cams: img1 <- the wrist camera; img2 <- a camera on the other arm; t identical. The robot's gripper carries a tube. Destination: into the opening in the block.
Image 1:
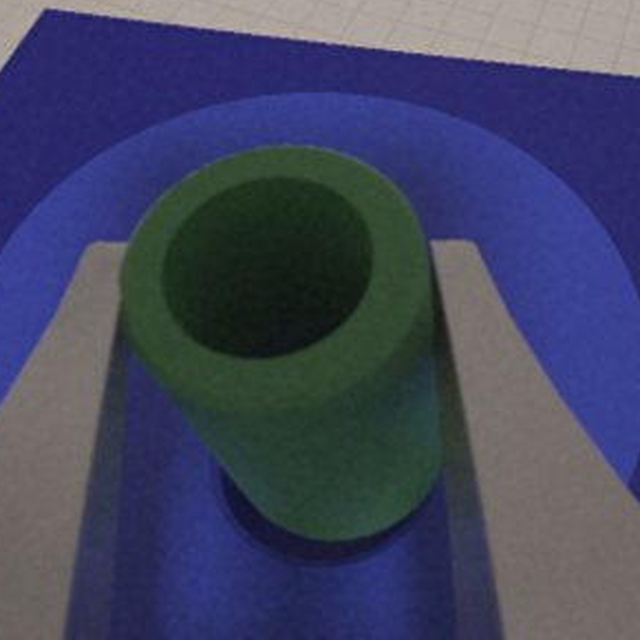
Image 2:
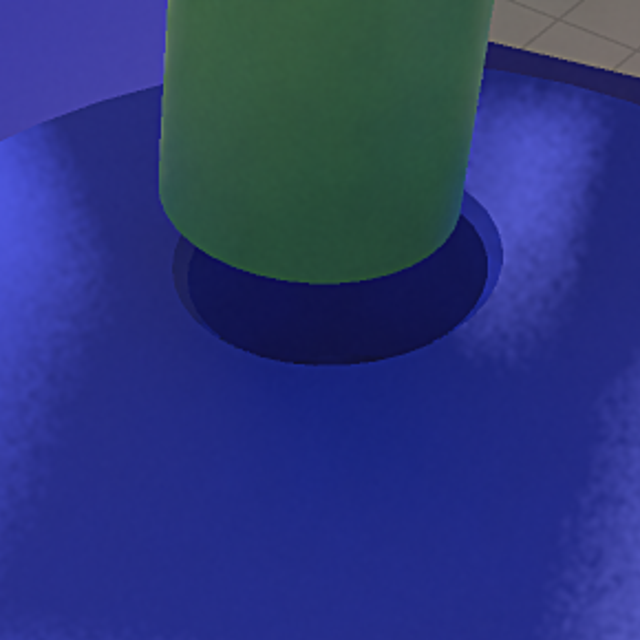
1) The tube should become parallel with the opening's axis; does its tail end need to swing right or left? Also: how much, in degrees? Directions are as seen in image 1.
right, 7°

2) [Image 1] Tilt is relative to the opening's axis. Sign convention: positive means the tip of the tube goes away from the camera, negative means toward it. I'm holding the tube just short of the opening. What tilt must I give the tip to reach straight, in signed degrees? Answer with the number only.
-3

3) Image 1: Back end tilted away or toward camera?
toward
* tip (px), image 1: (338, 439)
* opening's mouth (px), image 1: (322, 462)
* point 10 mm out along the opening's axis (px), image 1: (319, 434)
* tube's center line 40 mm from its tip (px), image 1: (278, 294)
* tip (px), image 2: (309, 190)
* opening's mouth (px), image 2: (336, 257)
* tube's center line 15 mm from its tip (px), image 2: (325, 43)
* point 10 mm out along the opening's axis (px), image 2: (333, 167)
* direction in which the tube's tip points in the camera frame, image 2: [-0.04, 0.64, 0.76]
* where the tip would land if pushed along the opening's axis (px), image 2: (312, 256)
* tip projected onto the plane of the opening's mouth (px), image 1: (339, 460)

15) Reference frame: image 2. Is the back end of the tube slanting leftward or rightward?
It slants rightward.

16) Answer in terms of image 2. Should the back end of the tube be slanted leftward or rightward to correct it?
It should be slanted leftward.
